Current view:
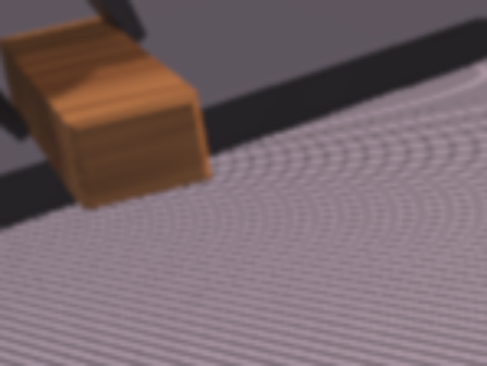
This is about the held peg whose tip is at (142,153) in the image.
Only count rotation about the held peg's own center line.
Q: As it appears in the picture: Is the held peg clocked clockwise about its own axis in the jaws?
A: Yes
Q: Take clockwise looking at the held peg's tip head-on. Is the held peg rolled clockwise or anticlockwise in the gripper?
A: Clockwise
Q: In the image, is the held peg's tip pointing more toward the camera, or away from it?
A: Toward
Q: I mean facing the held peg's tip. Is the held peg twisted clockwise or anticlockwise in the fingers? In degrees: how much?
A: Clockwise, 27 degrees
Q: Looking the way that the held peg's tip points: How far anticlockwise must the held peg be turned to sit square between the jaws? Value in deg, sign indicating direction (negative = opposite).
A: -27
